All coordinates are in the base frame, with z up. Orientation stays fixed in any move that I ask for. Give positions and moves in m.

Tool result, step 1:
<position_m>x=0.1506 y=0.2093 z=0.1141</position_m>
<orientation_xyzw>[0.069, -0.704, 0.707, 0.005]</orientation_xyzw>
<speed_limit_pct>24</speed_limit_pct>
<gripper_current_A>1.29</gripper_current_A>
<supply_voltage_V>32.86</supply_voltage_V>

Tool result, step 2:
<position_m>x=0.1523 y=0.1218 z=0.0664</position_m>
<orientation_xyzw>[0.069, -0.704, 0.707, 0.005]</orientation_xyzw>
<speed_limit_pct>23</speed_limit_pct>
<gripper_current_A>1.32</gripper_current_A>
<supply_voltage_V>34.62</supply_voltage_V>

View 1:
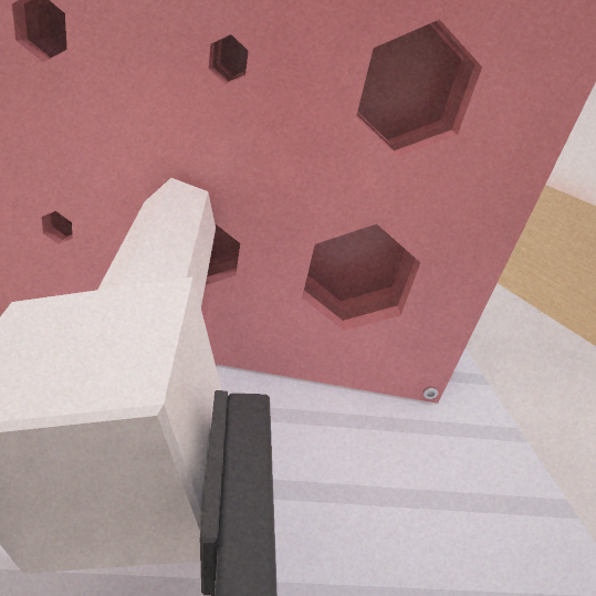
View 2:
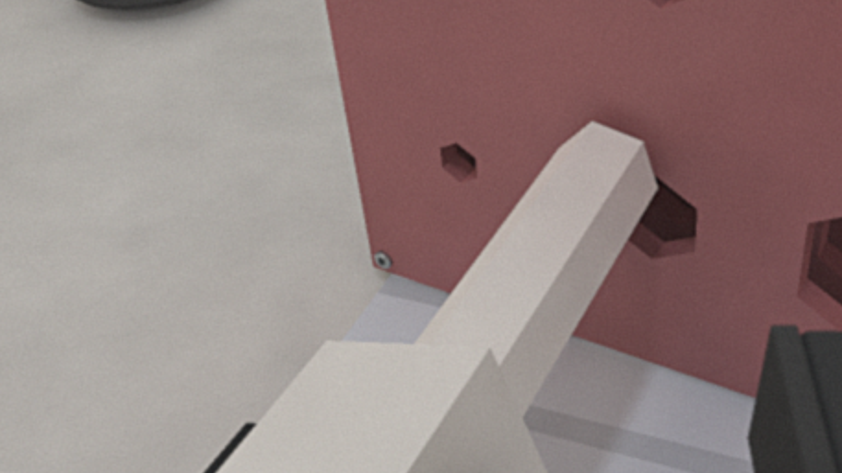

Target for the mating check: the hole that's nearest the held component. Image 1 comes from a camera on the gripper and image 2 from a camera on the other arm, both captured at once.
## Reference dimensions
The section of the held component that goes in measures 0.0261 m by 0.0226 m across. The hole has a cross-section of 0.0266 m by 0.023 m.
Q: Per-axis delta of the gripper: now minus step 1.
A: x=0.0017 y=-0.0875 z=-0.0477
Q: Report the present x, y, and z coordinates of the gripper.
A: x=0.1523 y=0.1218 z=0.0664
